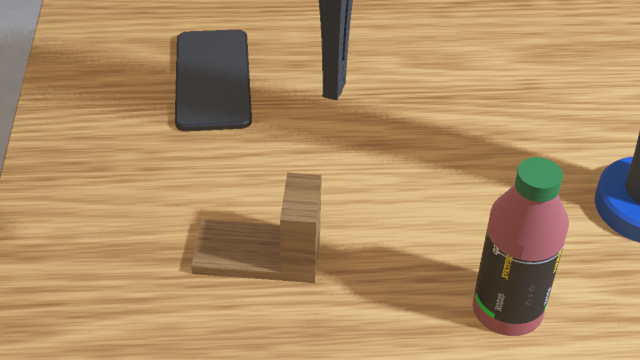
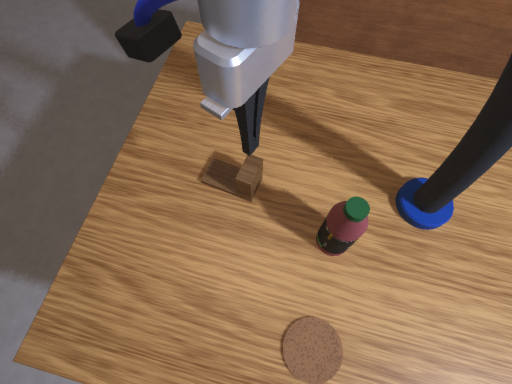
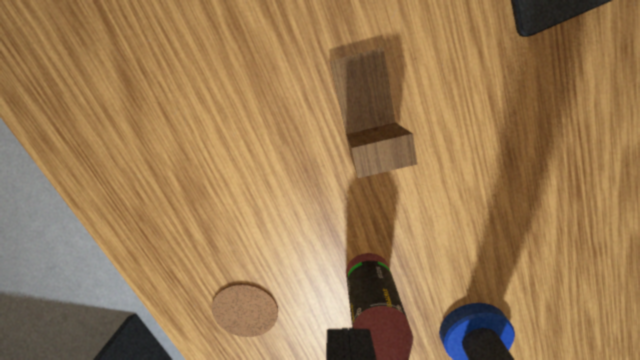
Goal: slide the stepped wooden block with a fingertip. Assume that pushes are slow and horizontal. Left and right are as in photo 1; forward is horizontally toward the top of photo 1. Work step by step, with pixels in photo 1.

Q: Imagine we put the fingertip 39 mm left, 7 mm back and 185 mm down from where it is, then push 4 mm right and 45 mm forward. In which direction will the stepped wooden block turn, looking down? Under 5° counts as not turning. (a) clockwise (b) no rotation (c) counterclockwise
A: Center of mass: [284, 234]
Path: [275, 290] to [282, 245]
The line of the push goes through the center of mass.
That leaves almost no lever to turn it.
Answer: b
